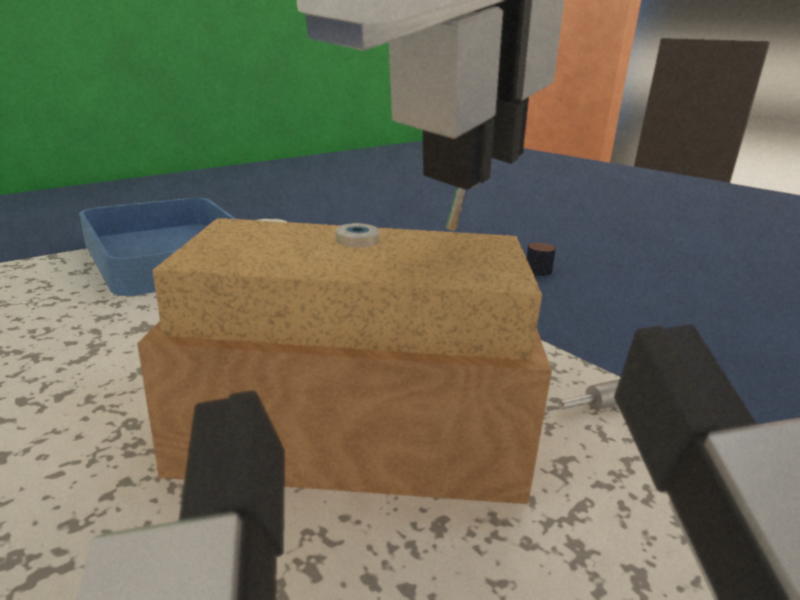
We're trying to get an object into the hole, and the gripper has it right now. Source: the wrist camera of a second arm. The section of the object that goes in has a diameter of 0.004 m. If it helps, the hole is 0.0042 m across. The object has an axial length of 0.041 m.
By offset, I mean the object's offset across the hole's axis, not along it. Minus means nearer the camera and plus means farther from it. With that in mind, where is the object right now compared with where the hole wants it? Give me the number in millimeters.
+5.2 mm
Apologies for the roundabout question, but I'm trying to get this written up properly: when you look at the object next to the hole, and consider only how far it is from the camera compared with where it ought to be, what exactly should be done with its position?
Move it closer to the camera
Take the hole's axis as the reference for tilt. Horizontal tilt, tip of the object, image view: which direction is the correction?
Right
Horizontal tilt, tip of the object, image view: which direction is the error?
Left
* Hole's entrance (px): (357, 229)
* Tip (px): (450, 229)
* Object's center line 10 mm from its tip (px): (457, 203)
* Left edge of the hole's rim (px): (352, 229)
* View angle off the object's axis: 73.0°
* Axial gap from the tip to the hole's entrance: 0.4 mm
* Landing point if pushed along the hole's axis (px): (450, 230)
